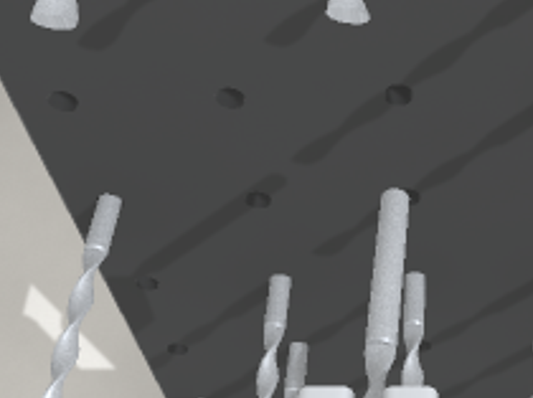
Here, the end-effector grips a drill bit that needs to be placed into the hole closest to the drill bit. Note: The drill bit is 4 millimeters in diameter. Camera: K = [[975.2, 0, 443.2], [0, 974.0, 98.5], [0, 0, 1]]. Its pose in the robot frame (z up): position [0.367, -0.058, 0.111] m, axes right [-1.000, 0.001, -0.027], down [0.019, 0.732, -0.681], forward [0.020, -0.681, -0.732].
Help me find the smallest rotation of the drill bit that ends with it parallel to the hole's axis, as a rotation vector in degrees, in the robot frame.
[-1, 0, 3]
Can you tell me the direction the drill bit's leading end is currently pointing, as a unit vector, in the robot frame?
[-0.04, -1.00, -0.01]
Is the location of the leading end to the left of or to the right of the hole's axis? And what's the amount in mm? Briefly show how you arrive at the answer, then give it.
Leading end at [395, 195], hole at [398, 95]
Gap along the axis ≈ 20.9 mm
Pushed straight in, it lands at [399, 91]
Its miss has a component of 1.4 px to the right
Scale that way ≈ 6.23 px/mm
Offset = 1.4 / 6.23 = 0.2 mm
Answer: 0.2 mm right
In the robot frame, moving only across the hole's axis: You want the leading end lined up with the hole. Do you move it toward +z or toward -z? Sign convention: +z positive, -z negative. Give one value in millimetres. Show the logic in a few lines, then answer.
Move to the right ≈ -0.2 mm, along [-1.00, 0.00, -0.09]
Move away from the viewer ≈ 1.0 mm, along [0.09, 0.00, -1.00]
z: -0.2 × -0.09 + 1.0 × -1.0 = -1.0 mm
Answer: -1.0
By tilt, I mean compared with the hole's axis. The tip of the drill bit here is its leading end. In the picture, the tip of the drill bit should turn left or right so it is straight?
left
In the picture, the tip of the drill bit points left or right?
right
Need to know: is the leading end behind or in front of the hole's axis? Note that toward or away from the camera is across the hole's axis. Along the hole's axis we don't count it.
in front
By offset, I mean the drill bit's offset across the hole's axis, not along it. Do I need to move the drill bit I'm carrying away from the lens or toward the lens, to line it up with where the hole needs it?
I need to move it away from the lens.
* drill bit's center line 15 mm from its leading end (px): [387, 283]
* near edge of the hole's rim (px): [398, 84]
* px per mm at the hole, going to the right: 6.2
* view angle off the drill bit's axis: 53°
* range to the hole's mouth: 15.7 cm
